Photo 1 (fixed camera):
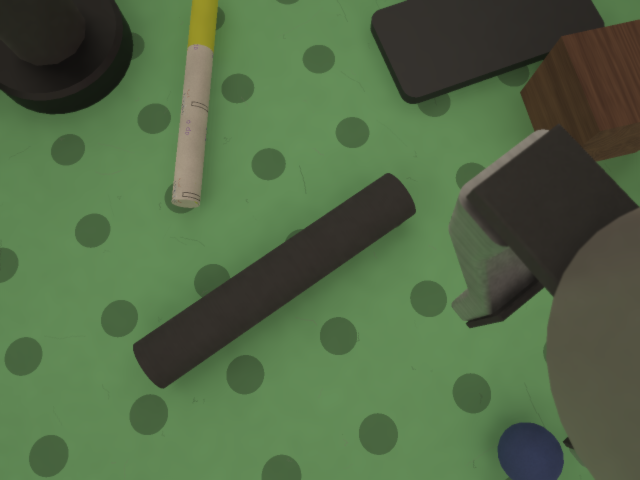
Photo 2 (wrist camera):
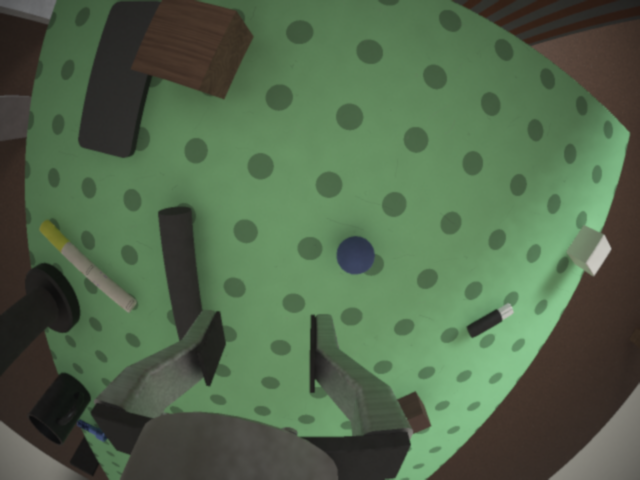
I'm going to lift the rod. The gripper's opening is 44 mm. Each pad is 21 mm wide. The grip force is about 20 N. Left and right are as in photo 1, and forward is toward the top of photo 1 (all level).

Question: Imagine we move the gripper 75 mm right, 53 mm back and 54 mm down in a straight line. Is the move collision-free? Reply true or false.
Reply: true
